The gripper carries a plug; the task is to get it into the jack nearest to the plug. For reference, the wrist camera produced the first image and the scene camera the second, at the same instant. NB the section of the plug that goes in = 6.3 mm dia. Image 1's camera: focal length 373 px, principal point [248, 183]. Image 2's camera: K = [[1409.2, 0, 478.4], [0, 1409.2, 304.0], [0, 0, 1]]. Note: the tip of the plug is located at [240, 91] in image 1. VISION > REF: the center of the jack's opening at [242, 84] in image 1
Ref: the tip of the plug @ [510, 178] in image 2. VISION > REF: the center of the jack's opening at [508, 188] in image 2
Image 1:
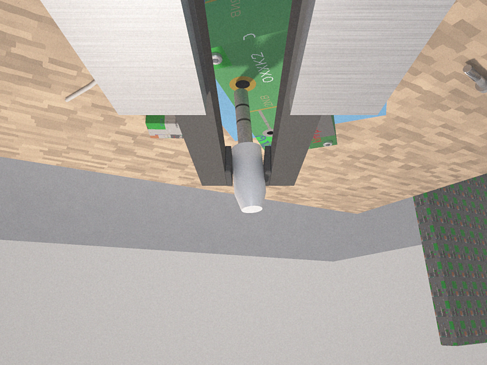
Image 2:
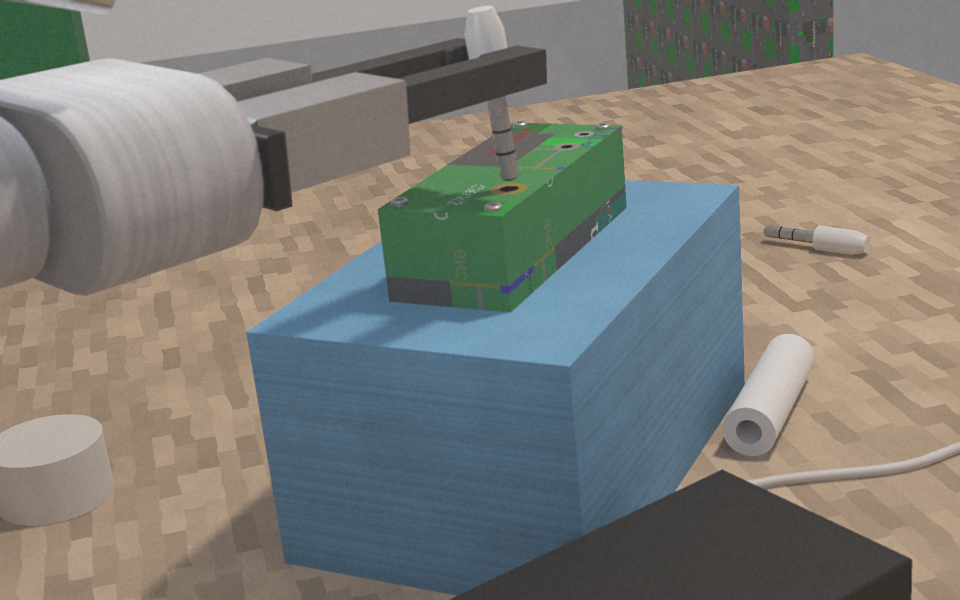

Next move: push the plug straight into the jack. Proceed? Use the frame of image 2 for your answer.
Not yet. Tilt the plug's tail end 5 degrees to the right, pivoting on its tip. Shift the plug 0.7 mm to the left and 0.7 mm away from the viewer. Then slide it straight in.
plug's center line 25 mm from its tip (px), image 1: [245, 139]
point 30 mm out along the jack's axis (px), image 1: [244, 143]
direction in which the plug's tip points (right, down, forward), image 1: [-0.09, -0.92, 0.39]
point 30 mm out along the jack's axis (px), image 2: [500, 100]
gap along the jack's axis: 3.6 mm
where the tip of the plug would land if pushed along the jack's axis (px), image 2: [511, 189]
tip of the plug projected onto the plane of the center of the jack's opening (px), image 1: [240, 84]

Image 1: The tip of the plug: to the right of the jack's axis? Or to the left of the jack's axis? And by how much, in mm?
1.0 mm left

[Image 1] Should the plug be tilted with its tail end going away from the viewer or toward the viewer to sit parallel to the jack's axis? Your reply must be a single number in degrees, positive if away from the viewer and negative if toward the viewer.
+3

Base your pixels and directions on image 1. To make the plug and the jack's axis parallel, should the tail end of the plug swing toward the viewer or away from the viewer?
away
